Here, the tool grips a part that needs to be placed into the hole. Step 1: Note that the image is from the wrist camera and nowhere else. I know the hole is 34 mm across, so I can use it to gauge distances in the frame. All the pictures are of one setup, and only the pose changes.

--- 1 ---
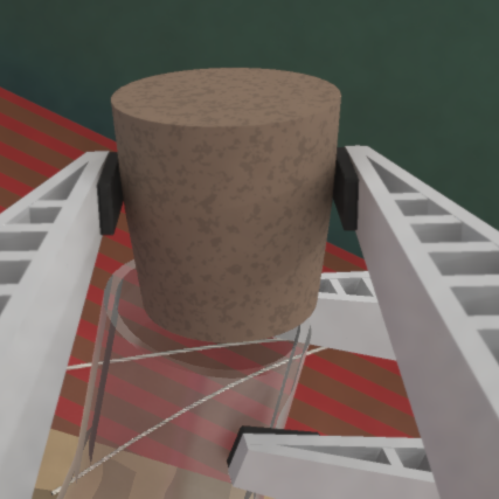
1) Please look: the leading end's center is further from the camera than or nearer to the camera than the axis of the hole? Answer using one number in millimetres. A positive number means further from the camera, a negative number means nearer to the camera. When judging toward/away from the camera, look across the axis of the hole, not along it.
-9.0
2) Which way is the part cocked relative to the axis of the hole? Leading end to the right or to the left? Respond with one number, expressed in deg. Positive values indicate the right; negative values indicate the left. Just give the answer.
13
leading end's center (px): (230, 296)

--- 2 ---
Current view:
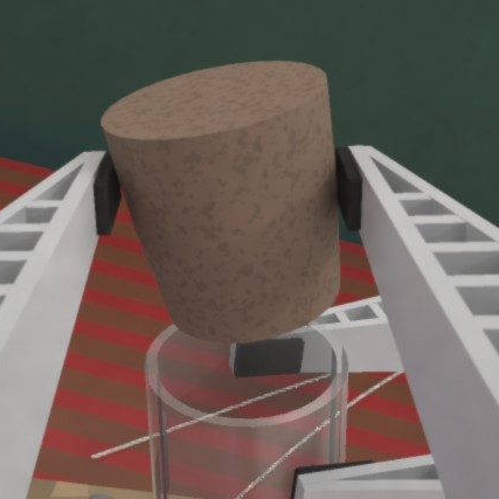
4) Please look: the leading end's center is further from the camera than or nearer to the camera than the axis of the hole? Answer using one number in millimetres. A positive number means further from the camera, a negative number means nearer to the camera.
-10.7
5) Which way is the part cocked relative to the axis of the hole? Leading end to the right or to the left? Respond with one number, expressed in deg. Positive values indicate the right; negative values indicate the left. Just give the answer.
10
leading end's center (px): (253, 292)

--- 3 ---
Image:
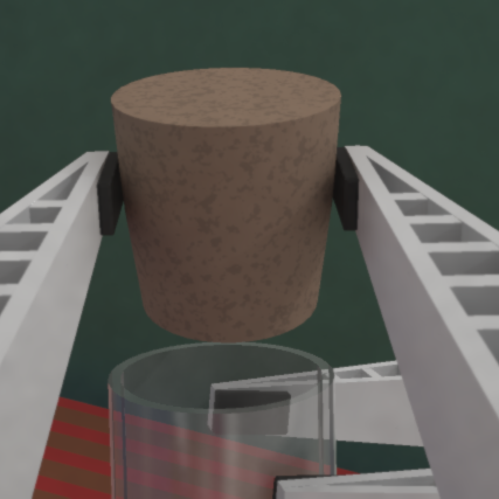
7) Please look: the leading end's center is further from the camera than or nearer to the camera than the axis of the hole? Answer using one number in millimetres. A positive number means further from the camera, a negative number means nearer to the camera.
-1.5
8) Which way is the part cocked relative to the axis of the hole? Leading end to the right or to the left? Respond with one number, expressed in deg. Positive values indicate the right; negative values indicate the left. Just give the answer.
0
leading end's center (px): (230, 296)

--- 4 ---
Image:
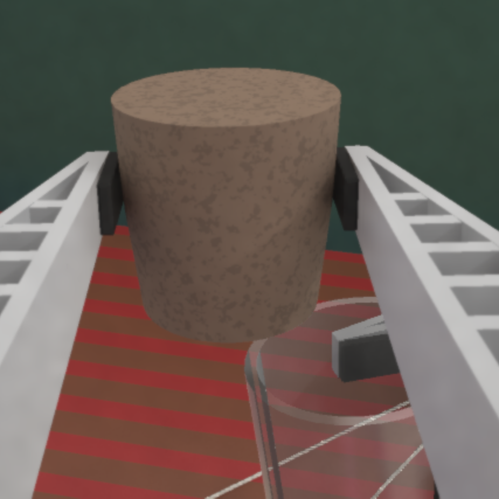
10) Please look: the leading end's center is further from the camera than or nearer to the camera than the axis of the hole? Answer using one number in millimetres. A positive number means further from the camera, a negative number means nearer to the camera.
3.1
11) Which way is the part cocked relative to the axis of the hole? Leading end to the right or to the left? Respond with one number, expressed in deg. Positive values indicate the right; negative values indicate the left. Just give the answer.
-8
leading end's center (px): (230, 296)

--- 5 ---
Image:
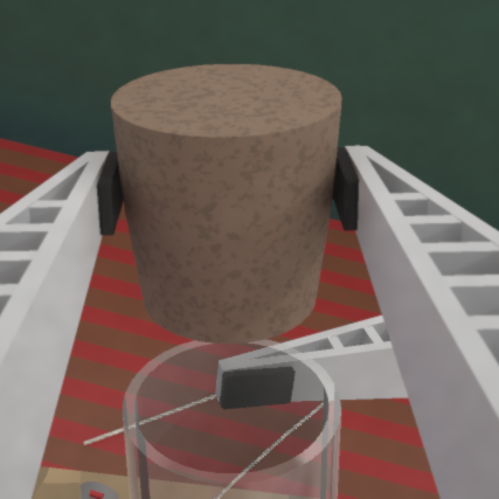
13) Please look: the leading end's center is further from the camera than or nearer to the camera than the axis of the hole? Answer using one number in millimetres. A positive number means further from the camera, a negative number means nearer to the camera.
2.4
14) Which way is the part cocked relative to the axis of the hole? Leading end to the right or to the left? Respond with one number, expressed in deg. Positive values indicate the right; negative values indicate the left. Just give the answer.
0
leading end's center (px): (229, 293)

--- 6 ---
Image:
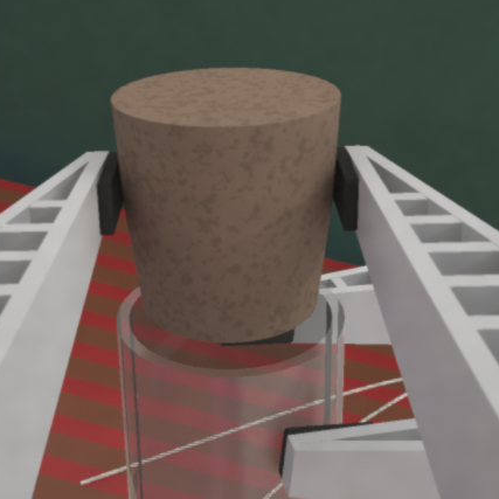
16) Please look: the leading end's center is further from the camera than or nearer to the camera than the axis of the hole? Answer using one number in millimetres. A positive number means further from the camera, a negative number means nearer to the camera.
0.0
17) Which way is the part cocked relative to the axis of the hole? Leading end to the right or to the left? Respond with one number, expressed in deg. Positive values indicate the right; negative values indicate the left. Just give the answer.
0
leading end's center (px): (230, 296)

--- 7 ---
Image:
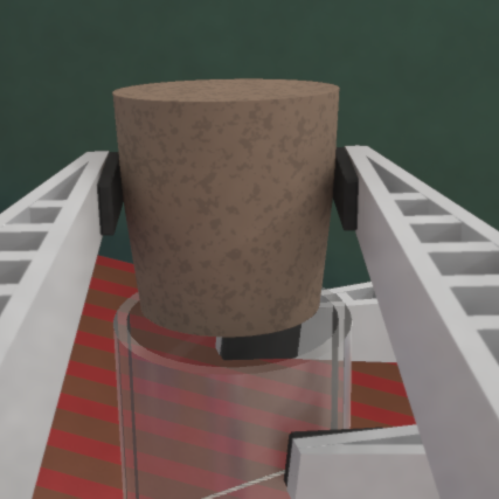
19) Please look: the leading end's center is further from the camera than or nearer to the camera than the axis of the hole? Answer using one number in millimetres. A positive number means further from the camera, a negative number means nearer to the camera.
2.0
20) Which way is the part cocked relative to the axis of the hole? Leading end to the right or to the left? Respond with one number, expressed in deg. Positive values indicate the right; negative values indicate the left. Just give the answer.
0
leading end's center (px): (229, 302)

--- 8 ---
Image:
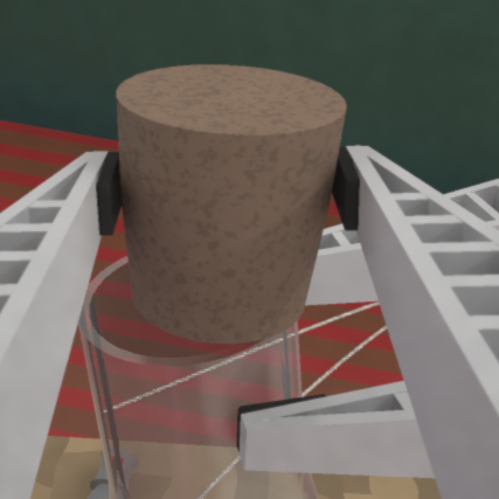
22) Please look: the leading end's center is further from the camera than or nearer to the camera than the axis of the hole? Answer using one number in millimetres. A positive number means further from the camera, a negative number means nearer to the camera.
-5.1
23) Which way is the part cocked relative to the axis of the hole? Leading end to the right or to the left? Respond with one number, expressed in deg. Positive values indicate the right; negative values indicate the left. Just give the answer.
-9
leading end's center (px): (218, 294)
